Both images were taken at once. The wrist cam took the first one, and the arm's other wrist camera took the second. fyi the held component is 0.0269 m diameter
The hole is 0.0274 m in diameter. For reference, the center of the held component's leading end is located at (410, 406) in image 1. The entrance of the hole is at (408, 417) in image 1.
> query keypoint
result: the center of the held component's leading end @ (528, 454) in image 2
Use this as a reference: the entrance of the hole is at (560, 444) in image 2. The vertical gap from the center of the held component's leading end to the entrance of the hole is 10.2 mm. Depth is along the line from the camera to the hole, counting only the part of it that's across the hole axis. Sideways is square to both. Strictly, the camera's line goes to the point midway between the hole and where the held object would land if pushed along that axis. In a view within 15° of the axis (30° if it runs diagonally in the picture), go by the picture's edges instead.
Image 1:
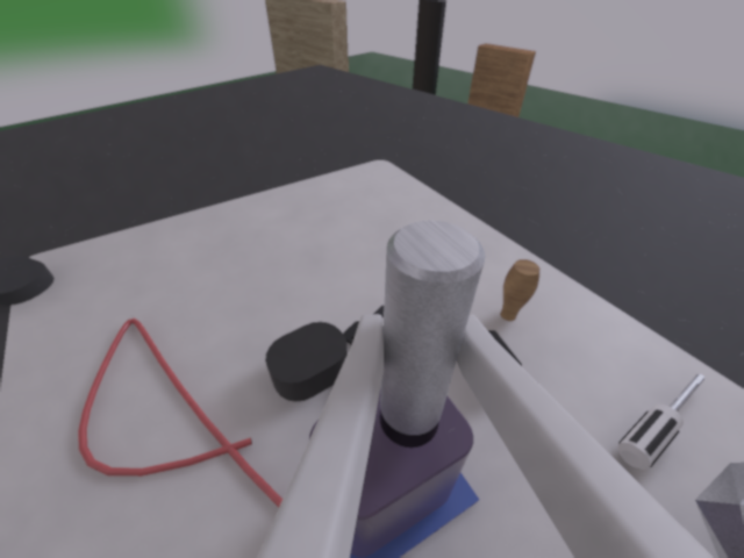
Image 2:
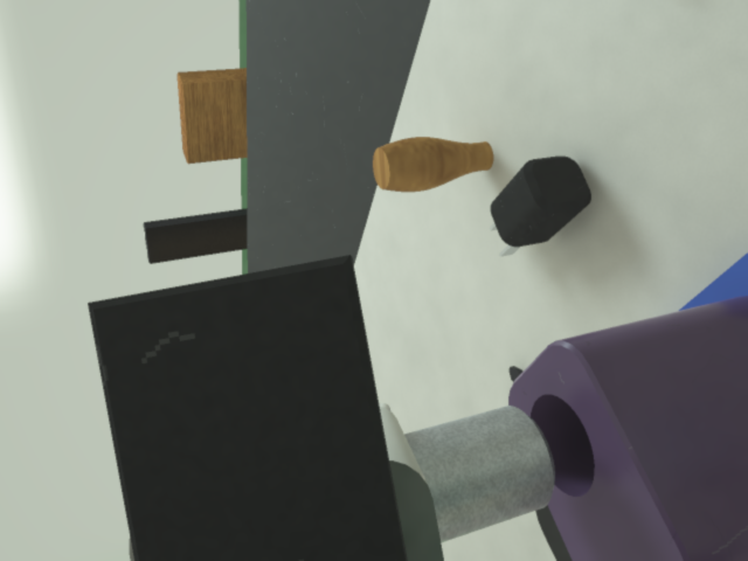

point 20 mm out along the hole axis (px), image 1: (412, 394)
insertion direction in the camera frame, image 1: [0.00, 0.74, 0.68]
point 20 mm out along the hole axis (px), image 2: (495, 464)
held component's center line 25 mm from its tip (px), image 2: (443, 480)
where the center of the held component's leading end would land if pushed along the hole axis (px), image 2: (560, 444)
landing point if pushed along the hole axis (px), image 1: (408, 417)
